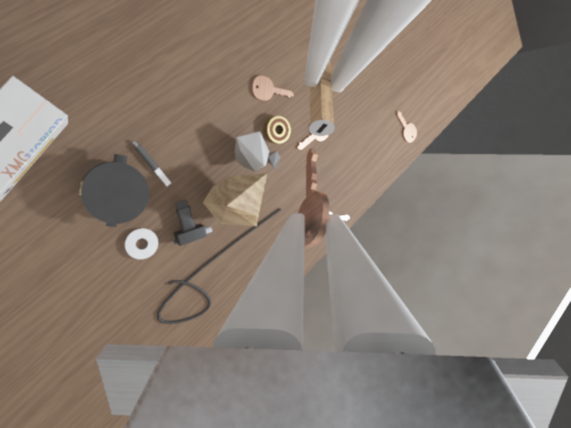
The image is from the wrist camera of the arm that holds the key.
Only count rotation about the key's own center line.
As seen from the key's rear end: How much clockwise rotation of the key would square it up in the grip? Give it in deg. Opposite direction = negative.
-28
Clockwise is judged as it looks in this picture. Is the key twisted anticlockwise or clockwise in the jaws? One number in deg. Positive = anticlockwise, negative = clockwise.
-28
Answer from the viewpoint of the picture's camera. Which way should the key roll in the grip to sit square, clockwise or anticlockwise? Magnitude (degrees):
anticlockwise, 28°
